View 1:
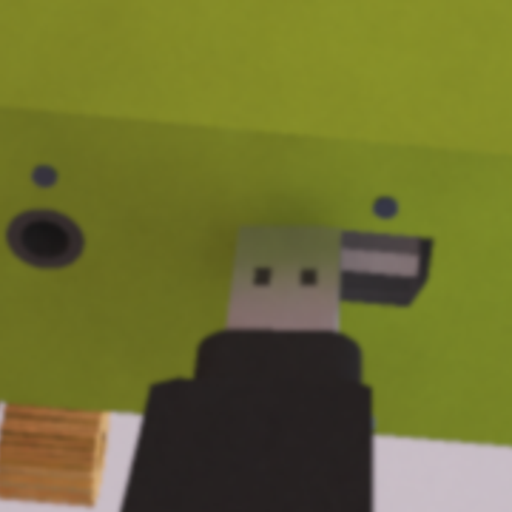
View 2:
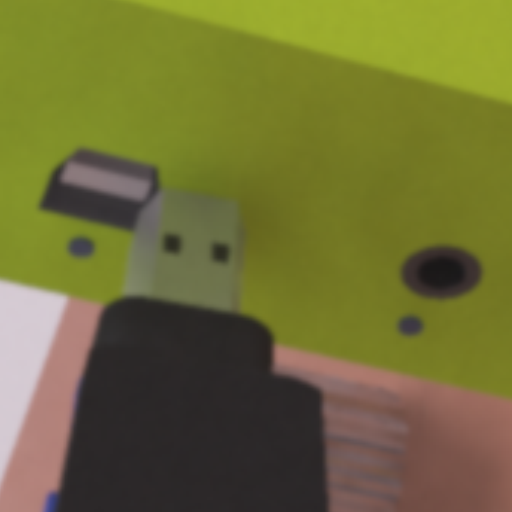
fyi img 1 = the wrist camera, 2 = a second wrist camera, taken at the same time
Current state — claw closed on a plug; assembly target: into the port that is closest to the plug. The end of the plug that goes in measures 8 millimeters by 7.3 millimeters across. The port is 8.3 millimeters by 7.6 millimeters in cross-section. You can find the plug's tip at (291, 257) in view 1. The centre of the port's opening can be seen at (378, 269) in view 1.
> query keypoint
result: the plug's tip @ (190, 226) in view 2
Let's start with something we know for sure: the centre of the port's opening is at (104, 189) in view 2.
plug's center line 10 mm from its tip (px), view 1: (283, 352)
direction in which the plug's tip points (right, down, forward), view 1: [0.00, -0.57, 0.82]
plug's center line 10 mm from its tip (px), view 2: (181, 328)
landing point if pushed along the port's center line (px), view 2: (191, 220)
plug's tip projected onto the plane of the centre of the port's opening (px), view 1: (292, 252)

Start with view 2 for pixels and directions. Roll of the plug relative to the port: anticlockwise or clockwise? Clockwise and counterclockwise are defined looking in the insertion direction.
anticlockwise

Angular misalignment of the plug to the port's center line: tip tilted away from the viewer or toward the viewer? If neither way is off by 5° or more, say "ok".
ok

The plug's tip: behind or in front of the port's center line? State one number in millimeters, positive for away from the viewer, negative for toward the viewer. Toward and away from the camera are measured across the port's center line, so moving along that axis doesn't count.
+2.4

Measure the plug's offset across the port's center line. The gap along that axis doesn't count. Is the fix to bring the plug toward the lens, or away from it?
Toward the lens, 2.4 mm.

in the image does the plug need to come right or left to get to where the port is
left

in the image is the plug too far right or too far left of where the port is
too far right

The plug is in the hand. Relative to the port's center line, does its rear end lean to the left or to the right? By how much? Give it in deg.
0°
